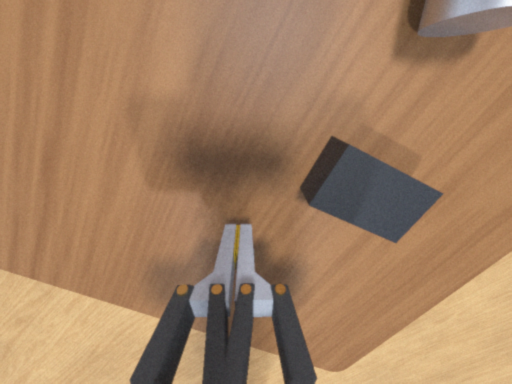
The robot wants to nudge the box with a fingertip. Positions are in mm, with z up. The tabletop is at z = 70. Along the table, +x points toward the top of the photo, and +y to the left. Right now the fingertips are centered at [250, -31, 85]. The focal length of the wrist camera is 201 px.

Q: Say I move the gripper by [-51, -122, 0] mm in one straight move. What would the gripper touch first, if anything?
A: Nothing

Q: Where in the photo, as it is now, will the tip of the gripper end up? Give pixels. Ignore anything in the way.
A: [402, 287]
